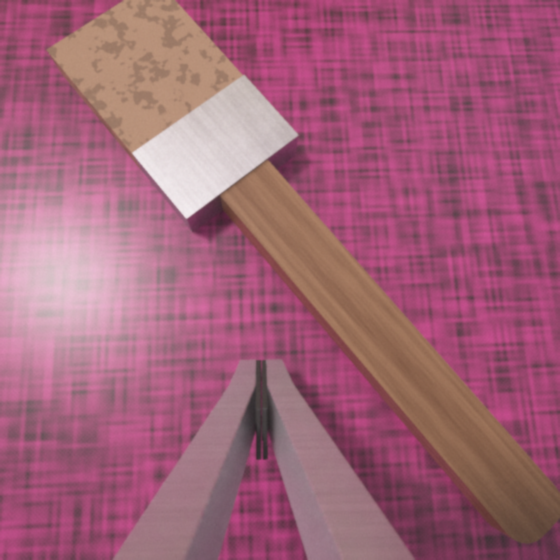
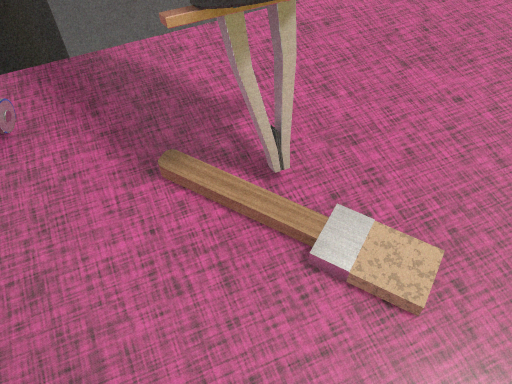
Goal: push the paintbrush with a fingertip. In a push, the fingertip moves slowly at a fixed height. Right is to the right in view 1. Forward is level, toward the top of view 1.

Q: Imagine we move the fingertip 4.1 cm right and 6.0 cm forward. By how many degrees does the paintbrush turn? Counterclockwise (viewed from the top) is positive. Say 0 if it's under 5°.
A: 33

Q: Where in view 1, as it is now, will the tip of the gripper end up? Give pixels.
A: (398, 178)

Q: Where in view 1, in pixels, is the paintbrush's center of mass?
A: (260, 204)

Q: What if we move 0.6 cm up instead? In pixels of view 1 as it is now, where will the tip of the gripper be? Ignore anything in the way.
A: (259, 378)
